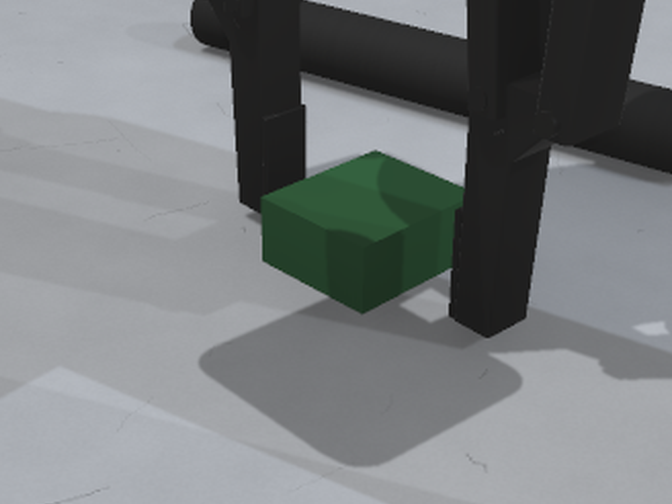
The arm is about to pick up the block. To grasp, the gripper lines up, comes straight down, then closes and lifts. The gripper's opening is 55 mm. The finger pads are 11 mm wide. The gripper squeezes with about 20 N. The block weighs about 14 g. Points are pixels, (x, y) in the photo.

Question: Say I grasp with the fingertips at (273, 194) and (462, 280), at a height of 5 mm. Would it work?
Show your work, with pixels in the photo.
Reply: Way in: clear.
The fingers overlap it by 11 mm from their tips.
Width at the pads: 29 mm
Once gripped, the pads press on it head-on.
Weight: about 14 g
Center of mass: (369, 227), 0 mm horizontally from the middle of where it's gripped
The pads can hold that.
Answer: Yes.
